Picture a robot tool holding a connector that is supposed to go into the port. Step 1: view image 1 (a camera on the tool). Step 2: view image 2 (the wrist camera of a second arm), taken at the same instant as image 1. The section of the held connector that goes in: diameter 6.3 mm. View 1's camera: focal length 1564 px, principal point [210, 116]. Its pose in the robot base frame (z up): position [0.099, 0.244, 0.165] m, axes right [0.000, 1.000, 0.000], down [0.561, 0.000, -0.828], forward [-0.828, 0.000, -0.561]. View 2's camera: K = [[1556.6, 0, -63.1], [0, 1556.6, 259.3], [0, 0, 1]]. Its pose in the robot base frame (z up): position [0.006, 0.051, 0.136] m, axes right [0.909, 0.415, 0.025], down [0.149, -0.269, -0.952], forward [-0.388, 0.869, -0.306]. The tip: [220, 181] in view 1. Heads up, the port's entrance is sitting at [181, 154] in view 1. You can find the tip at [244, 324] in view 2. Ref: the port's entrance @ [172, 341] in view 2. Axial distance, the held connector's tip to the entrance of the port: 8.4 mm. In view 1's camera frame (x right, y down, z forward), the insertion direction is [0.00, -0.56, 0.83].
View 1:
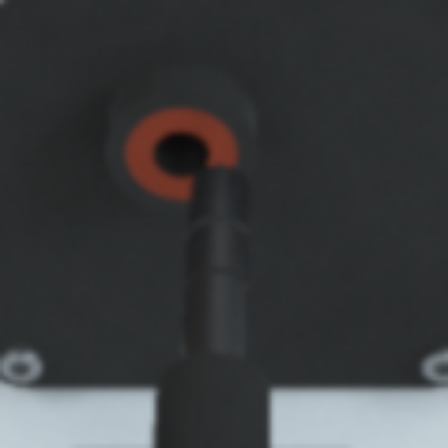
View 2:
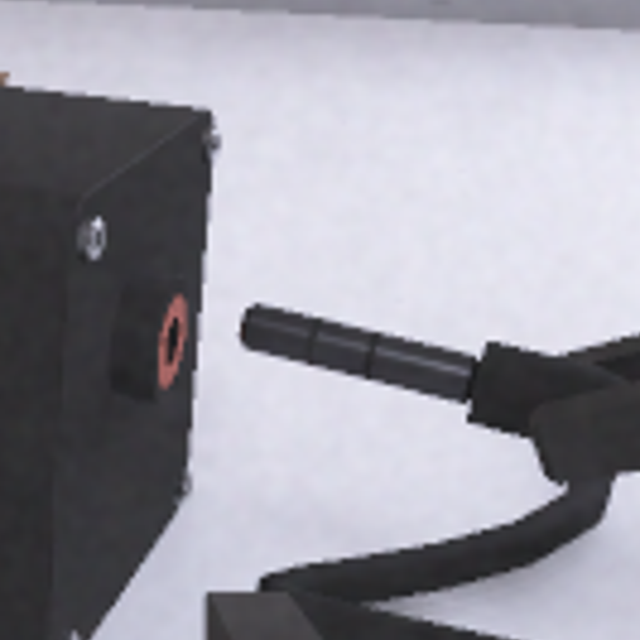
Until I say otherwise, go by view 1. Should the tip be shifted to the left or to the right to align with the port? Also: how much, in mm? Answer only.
4 mm left
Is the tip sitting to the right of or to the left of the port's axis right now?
Right
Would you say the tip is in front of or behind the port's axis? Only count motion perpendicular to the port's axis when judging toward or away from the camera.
In front
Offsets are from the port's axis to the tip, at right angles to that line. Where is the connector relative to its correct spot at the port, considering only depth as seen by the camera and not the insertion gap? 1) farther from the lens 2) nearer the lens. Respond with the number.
2
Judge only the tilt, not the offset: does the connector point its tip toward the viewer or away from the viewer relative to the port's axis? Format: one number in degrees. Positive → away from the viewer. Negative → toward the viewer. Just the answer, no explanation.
-4
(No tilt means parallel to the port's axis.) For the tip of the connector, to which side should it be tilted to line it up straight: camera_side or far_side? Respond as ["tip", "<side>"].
["tip", "far_side"]
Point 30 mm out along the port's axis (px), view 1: [176, 334]
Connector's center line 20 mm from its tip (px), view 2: [396, 361]
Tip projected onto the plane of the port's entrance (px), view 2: [182, 314]
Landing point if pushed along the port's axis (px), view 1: [219, 136]
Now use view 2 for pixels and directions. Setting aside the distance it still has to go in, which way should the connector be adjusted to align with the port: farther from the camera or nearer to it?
Nearer
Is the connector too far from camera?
Yes
